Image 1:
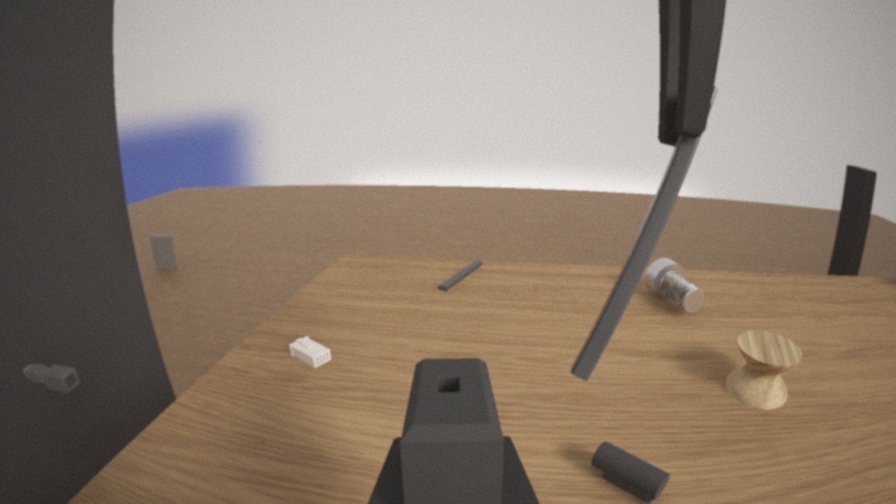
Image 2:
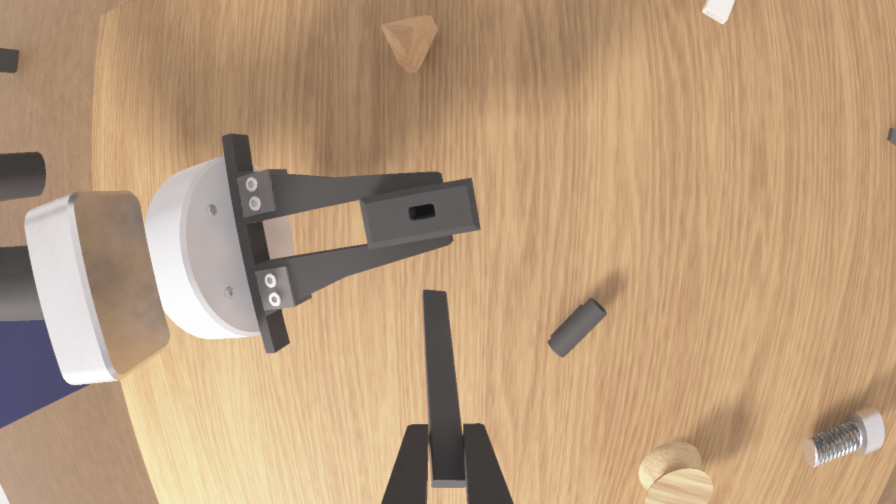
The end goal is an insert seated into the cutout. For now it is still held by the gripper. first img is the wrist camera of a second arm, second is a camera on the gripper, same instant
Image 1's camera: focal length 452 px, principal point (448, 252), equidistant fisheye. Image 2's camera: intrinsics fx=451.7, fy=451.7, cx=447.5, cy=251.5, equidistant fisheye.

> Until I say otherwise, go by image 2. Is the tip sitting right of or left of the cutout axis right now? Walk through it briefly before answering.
Tip at (434, 294), cutout at (421, 211)
Gap along the axis ≈ 1.5 mm
Pushed straight in, it lands at (434, 293)
Its miss has a component of 11.9 px right
Scale that way ≈ 3.05 px/mm
Offset = 11.9 / 3.05 = 3.9 mm
So: right
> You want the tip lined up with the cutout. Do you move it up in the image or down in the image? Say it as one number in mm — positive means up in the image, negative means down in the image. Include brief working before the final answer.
Tip at (434, 294), cutout at (421, 211)
Gap along the axis ≈ 1.5 mm
Pushed straight in, it lands at (434, 293)
Its miss has a component of 82.3 px down in the image
Scale that way ≈ 3.03 px/mm
Offset = 82.3 / 3.03 = 27.2 mm
So: 27.2
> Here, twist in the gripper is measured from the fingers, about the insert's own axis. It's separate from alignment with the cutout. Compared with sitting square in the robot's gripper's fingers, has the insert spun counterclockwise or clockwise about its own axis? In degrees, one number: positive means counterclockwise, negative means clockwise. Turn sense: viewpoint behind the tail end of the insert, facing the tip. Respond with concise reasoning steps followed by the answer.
Across its tip, its midline runs from (422, 293) to (446, 295)
Square in the fingers, that would run from (422, 295) to (446, 294)
So it's rolled about 10° clockwise
So: -10
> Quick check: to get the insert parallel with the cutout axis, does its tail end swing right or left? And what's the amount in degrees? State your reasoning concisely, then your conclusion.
Tip at (434, 294)
50 mm back along its center line: (444, 420)
If it were straight, that would be at (422, 345)
The difference has a component of 19.7 px right
At about 4.28 px/mm, that's 19.7 / 4.28 = 4.6 mm
Its tail end leans asin(4.6 / 50) = 5° that way, so its tip points left
So: left, 5 degrees
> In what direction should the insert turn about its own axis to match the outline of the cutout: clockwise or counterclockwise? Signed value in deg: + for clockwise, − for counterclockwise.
-19
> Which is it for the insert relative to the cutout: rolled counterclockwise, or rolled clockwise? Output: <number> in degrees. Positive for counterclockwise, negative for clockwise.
-19
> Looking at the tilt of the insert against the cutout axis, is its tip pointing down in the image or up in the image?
up
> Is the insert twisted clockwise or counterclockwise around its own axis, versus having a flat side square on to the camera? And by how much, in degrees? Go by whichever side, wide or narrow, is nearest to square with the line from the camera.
clockwise, 12 degrees
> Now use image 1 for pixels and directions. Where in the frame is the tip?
(579, 373)
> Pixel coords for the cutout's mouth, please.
(448, 383)
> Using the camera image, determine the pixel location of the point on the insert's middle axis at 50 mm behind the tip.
(680, 160)
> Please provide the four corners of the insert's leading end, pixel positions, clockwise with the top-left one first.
(571, 365), (587, 373), (587, 382), (570, 373)
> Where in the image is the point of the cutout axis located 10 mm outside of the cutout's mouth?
(447, 338)
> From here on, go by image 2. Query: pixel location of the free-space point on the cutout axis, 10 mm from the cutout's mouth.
(419, 213)
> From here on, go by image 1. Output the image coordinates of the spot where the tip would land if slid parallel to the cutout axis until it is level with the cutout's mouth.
(578, 380)
